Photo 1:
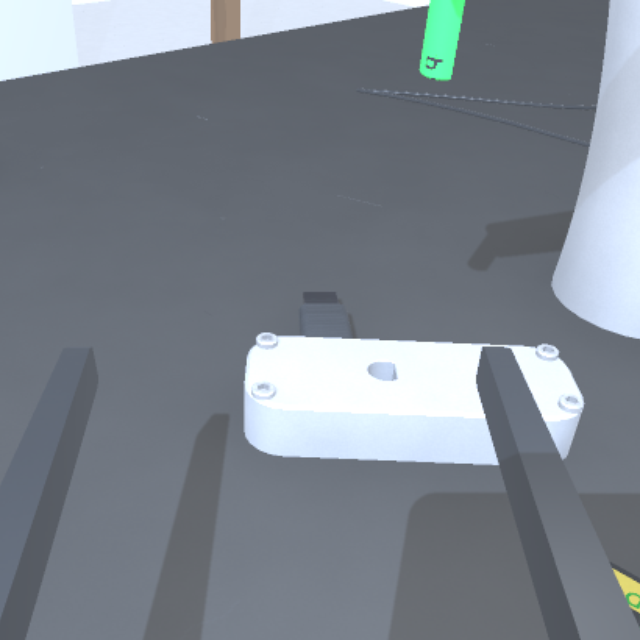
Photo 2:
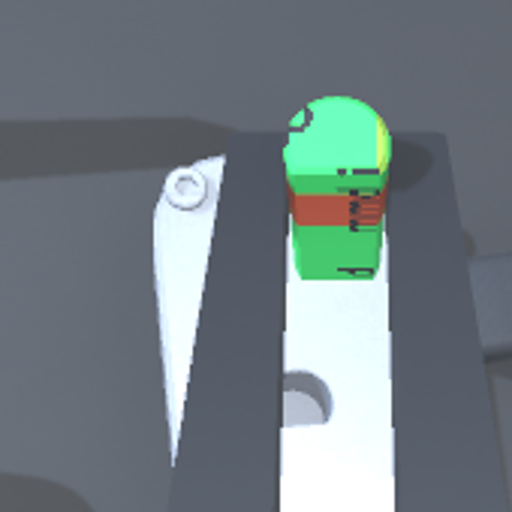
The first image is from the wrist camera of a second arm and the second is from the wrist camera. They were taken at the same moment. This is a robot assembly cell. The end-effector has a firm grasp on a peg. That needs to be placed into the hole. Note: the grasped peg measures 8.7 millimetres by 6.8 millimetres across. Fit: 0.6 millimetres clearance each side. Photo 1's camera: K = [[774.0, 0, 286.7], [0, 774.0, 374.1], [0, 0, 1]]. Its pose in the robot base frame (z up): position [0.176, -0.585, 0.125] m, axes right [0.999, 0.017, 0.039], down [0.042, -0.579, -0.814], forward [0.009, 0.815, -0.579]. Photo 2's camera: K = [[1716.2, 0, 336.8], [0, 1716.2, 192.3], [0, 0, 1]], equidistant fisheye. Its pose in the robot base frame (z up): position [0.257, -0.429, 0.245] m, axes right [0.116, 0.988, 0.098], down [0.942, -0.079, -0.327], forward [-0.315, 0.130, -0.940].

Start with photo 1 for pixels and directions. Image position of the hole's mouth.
(385, 370)

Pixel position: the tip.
(438, 74)

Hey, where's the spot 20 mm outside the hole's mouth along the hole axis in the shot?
(393, 309)

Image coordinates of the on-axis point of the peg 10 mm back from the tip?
(446, 26)

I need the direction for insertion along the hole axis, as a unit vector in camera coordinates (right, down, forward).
[-0.04, 0.81, 0.58]

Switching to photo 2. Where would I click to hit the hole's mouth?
(299, 403)

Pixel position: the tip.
(337, 257)

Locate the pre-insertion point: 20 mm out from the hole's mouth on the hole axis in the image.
(310, 372)

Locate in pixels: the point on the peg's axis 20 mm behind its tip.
(337, 194)

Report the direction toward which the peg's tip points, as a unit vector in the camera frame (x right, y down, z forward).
[0.00, 0.31, 0.95]

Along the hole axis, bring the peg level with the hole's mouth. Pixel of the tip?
(282, 421)

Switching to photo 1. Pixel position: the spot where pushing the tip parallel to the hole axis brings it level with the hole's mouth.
(394, 376)

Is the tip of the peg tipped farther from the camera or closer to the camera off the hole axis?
farther

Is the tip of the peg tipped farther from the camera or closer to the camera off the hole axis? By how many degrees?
6 deg farther

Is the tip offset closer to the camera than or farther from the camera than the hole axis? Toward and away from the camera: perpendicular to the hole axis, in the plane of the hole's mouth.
closer

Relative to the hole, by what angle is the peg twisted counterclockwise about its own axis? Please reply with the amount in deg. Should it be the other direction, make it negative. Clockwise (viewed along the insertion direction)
-7

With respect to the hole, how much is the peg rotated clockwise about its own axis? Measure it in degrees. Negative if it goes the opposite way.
7

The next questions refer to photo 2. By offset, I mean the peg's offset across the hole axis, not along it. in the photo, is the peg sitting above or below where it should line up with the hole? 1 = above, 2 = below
2
